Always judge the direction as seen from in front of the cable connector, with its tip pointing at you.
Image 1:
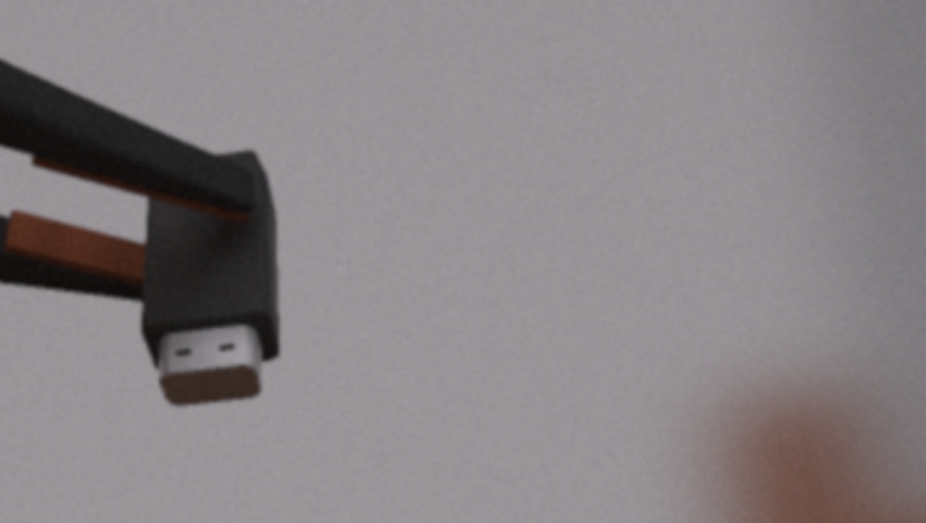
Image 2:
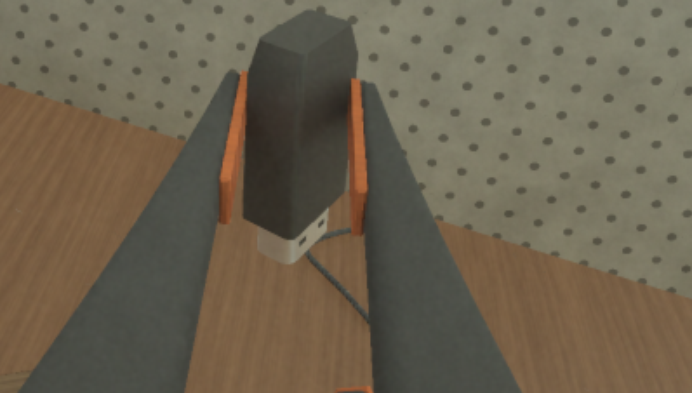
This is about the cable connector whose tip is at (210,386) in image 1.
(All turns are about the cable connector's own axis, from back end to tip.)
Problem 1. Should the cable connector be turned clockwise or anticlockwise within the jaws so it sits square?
Clockwise

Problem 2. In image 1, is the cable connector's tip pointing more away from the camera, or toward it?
Toward
